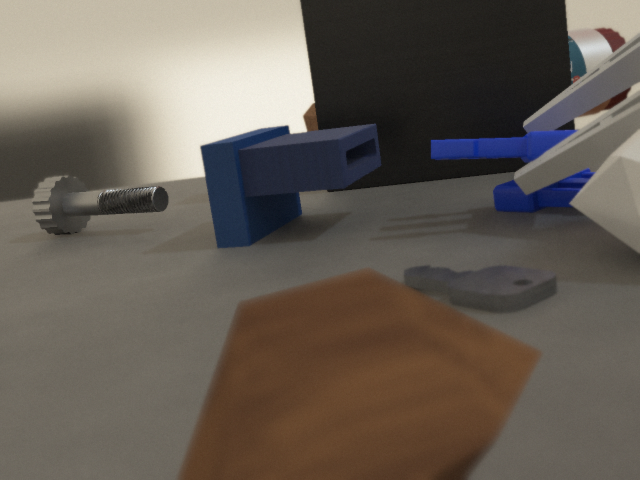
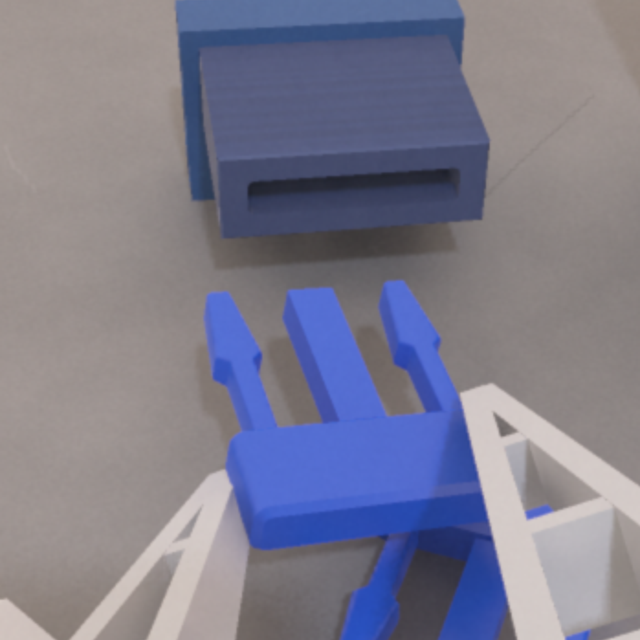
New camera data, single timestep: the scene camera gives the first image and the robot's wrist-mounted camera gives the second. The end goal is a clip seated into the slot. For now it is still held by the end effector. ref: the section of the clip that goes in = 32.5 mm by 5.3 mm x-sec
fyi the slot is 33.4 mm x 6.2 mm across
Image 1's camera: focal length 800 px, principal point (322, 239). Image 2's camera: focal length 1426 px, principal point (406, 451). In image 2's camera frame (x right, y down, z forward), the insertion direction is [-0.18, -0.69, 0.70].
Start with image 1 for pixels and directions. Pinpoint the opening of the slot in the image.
(362, 153)
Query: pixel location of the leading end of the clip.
(433, 150)
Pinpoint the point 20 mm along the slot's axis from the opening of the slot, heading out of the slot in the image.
(422, 147)
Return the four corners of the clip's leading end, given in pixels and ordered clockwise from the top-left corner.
(430, 140), (436, 143), (436, 159), (431, 159)
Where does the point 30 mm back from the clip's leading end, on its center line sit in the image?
(537, 147)
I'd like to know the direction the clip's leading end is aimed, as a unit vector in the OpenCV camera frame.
[-0.98, 0.01, 0.19]
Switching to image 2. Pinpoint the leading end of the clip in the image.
(305, 300)
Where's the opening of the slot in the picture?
(355, 191)
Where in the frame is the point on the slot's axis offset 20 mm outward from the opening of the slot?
(376, 269)
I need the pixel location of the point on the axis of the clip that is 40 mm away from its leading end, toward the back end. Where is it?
(393, 515)
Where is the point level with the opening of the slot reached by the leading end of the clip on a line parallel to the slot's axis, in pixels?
(283, 196)
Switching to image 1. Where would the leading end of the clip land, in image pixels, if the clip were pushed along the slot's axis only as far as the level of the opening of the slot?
(352, 158)
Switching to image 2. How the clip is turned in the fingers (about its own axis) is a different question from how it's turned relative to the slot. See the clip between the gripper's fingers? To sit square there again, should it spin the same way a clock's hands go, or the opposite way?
It should spin the opposite way to a clock's hands, by 27°.
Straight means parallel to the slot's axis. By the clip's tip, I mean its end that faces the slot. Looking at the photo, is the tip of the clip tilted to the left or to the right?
To the left.
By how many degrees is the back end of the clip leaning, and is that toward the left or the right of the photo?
7°, toward the right.
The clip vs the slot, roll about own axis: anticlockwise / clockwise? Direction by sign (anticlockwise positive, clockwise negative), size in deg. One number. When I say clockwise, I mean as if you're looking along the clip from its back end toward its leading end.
-9
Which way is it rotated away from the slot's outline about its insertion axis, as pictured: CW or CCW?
CW
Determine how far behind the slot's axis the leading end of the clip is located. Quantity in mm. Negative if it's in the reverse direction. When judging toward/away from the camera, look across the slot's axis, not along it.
-2.2
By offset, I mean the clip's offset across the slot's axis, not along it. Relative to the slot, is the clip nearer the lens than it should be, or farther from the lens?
Nearer
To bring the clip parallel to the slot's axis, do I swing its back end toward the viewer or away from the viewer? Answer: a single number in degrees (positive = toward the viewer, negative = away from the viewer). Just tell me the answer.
7
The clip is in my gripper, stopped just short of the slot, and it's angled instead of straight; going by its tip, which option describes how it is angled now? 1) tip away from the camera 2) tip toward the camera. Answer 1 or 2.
2
